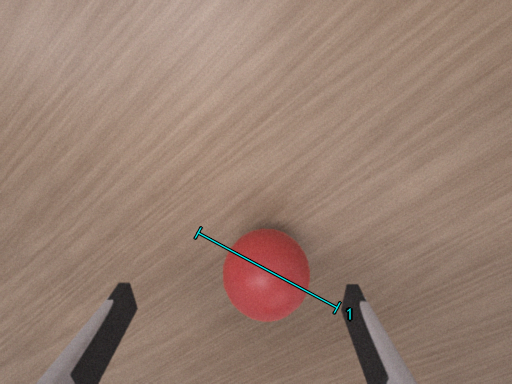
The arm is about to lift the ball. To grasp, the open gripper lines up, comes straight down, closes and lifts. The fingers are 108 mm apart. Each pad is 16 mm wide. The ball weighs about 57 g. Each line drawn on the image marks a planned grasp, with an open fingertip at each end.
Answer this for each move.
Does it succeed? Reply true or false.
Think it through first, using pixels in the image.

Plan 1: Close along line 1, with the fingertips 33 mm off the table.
Open fingertips: [198, 232] and [337, 307]
Way in: clear.
The fingers overlap it by 23 mm from their tips.
Width at the pads: 54 mm
Once gripped, the pads press on it about 10° from head-on.
Weight: about 57 g
Center of mass: [266, 272], 6 mm horizontally from the middle of where it's gripped
The pads can hold that.
Answer: true
